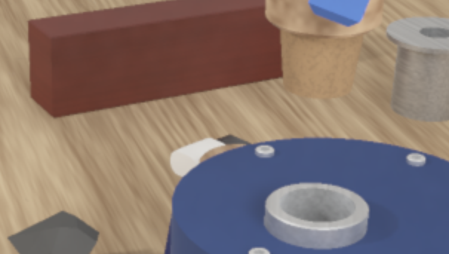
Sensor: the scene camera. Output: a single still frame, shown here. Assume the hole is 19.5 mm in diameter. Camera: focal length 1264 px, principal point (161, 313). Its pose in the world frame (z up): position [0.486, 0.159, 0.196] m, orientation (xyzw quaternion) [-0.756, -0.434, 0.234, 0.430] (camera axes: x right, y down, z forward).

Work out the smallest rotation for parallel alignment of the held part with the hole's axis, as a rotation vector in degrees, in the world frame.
[0, 0, 0]
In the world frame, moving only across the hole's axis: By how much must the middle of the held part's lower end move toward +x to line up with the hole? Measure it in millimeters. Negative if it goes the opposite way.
-1.0
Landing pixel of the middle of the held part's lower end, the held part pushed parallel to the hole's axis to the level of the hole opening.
(306, 209)
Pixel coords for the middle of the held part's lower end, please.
(317, 86)
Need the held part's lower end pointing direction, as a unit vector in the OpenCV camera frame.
[-0.02, 0.85, 0.52]
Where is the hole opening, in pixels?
(317, 204)
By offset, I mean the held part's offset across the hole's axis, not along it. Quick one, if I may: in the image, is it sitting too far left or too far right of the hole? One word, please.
left
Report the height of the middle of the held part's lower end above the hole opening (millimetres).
33.0 mm
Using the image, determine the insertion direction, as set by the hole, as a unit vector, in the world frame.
[0.00, 0.00, -1.00]
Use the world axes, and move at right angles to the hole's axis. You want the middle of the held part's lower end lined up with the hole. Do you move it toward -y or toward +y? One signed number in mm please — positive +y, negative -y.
4.1
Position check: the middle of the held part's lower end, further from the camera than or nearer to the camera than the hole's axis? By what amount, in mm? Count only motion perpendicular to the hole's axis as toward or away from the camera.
Nearer, 3.4 mm
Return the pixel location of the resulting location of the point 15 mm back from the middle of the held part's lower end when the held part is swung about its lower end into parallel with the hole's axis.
(322, 25)
